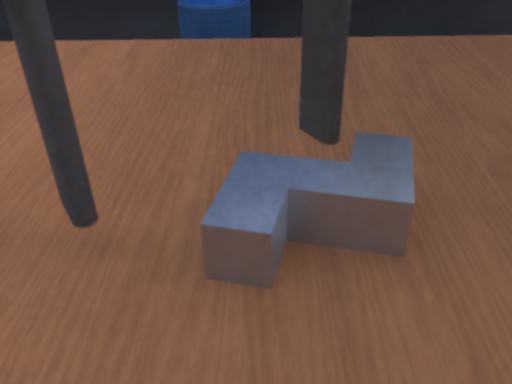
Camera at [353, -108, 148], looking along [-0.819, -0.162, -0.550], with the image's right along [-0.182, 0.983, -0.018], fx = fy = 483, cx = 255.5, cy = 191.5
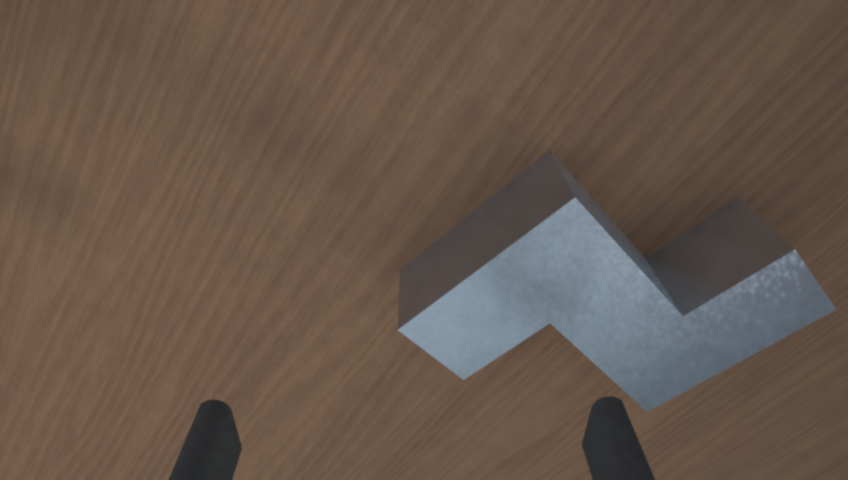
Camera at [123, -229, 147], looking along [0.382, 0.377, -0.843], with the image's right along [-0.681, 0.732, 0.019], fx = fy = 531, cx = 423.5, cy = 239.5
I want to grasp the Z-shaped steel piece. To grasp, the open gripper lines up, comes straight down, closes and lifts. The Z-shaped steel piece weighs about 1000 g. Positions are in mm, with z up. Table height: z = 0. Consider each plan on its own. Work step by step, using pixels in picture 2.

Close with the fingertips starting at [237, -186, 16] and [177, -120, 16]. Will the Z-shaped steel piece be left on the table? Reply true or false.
Open fingertips: [273, 317] and [550, 316]
Their height above the table: 16 mm
Way in: a finger hits the Z-shaped steel piece at [582, 353].
Answer: true

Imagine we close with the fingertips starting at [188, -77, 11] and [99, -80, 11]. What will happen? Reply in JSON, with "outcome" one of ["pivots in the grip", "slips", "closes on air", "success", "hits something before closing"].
Open fingertips: [597, 384] and [826, 228]
Their height above the table: 11 mm
Way in: clear.
The fingers overlap it by 19 mm from their tips.
Width at the pads: 63 mm
Once gripped, the pads press on it head-on.
Weight: about 1000 g
Center of mass: [600, 288], 41 mm horizontally from the middle of where it's gripped
That's more twist than the pads can resist.
Answer: {"outcome": "pivots in the grip"}
